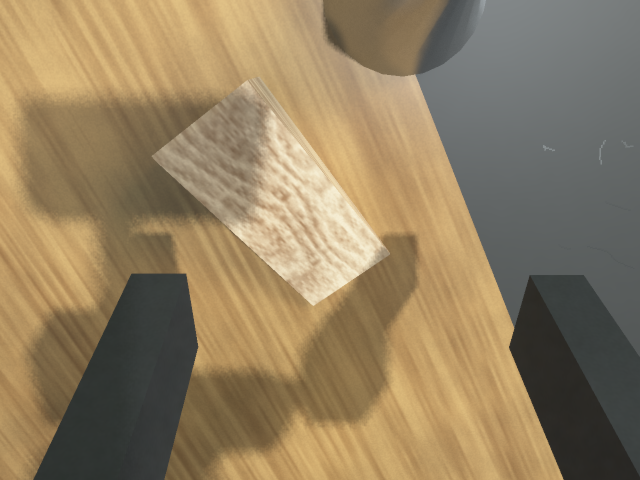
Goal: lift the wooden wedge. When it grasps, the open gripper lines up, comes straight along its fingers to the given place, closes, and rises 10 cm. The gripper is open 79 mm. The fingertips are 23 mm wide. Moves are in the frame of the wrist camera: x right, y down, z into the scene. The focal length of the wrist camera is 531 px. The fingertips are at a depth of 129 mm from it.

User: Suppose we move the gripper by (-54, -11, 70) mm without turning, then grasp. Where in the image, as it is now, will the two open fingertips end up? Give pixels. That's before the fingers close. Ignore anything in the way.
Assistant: (93, 256) and (304, 256)

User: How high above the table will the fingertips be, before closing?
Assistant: 10 mm

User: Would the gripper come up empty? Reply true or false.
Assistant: true

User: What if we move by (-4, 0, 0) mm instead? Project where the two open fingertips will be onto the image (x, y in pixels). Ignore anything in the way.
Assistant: (175, 310) and (499, 311)
